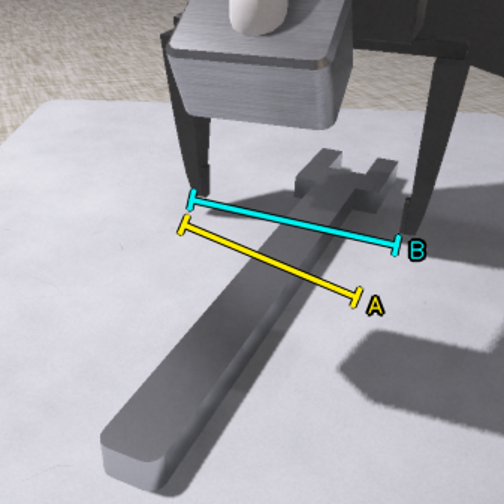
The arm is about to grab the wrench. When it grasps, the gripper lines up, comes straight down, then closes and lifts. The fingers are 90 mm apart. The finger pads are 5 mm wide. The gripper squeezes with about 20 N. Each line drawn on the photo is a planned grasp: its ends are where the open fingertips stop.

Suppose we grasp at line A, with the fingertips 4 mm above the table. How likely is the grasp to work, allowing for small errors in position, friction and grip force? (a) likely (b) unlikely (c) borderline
a
